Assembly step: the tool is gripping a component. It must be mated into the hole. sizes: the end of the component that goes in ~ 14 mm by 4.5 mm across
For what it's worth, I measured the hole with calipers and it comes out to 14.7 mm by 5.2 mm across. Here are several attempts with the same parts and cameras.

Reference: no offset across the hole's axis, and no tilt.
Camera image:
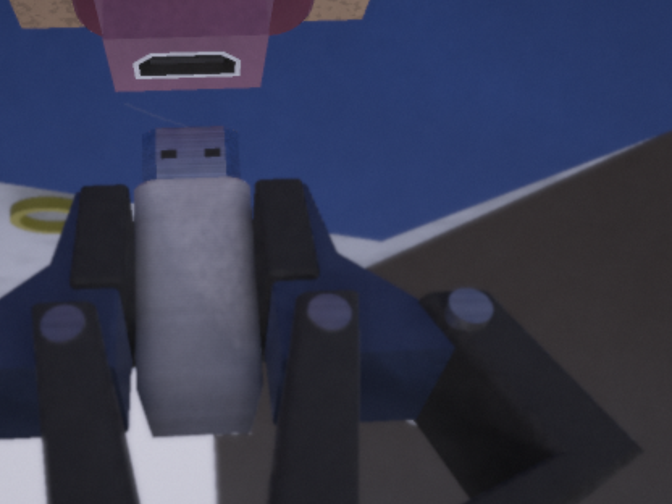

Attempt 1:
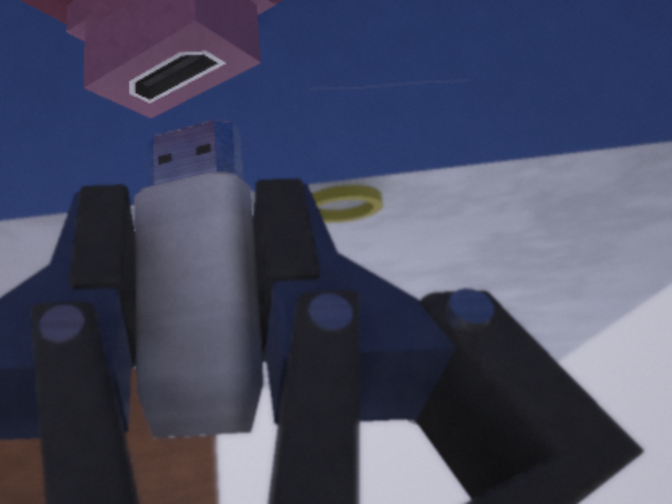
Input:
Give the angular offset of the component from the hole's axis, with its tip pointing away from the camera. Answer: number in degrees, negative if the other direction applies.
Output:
0.5

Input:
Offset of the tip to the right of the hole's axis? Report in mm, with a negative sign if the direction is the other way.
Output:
2.6

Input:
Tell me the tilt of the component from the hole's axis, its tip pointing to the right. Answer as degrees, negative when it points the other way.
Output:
-0.1

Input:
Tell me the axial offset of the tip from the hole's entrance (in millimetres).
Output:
9.4
